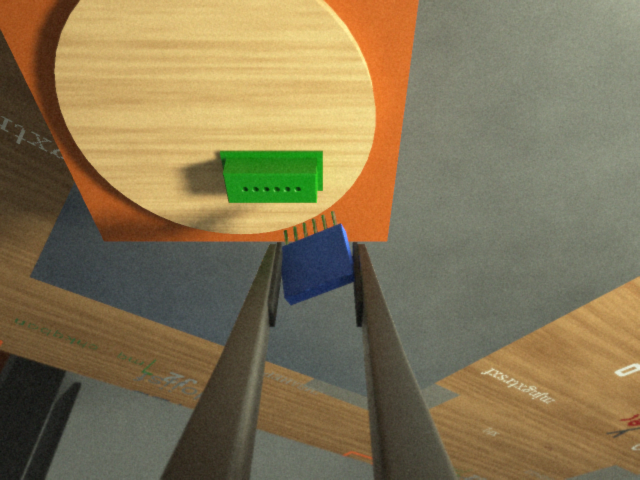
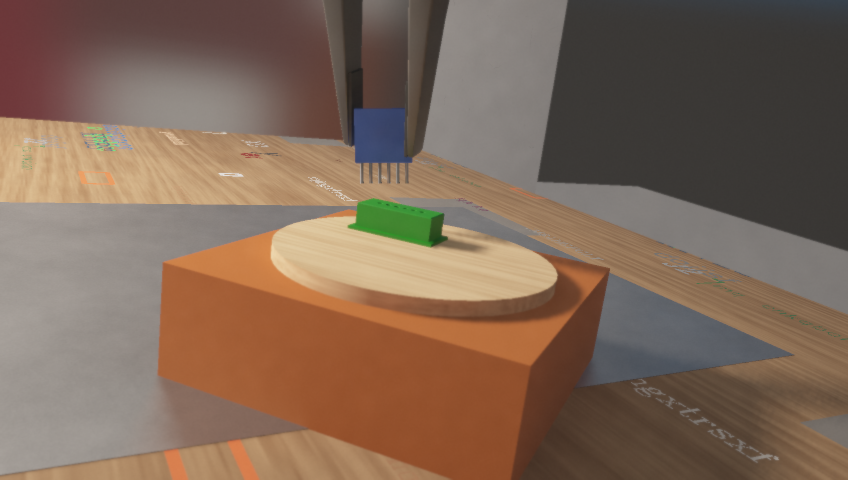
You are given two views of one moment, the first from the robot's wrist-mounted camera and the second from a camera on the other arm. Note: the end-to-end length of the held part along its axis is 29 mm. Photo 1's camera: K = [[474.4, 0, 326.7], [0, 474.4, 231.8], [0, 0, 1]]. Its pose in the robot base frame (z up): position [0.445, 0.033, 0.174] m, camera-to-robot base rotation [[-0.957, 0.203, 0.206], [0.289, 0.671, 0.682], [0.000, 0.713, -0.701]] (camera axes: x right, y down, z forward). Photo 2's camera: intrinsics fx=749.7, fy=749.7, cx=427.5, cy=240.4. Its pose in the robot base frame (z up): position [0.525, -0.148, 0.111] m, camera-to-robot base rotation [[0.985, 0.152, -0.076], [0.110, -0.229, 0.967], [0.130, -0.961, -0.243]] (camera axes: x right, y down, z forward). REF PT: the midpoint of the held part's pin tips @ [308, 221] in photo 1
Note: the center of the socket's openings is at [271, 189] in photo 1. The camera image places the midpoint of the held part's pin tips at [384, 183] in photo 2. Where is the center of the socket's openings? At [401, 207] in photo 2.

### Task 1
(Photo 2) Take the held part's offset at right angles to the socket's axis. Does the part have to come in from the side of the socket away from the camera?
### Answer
Yes
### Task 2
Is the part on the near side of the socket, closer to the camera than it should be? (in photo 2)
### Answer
No
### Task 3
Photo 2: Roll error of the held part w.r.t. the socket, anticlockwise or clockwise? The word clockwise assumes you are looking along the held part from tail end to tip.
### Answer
Anticlockwise
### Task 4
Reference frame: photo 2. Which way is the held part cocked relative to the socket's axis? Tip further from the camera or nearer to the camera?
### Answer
Nearer
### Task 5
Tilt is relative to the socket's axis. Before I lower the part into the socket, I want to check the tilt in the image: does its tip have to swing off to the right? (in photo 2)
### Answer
No
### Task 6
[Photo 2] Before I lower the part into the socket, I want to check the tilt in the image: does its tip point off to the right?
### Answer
Yes
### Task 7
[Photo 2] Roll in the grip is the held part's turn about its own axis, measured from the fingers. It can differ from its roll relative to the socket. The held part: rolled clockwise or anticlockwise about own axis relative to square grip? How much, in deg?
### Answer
Anticlockwise, 22°
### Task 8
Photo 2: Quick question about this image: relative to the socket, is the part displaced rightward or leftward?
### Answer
It's displaced leftward.
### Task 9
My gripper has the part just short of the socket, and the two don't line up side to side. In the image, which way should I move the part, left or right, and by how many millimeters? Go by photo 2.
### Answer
Right, 7 mm
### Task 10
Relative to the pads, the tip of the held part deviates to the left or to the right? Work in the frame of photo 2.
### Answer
Right
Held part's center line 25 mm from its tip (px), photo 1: [319, 280]
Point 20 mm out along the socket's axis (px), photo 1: [265, 232]
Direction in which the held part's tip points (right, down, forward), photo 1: [-0.15, -0.71, 0.68]
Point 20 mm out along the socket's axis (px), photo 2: [407, 154]
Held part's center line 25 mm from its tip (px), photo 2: [383, 118]
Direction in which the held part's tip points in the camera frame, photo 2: [0.01, 0.98, 0.17]
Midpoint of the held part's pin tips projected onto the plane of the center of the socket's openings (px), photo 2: [382, 198]
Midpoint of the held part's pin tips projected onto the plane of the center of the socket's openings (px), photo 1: [309, 209]
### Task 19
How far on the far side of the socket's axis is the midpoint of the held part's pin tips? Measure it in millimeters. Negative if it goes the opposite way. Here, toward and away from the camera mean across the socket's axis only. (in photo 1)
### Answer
8
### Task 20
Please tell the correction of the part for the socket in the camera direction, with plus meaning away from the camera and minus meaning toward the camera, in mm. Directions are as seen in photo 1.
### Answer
-8 mm
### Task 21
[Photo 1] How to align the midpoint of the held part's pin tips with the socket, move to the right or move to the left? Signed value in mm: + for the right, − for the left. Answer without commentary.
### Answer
-13
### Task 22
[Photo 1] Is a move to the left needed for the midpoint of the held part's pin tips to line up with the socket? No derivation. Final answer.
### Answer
Yes
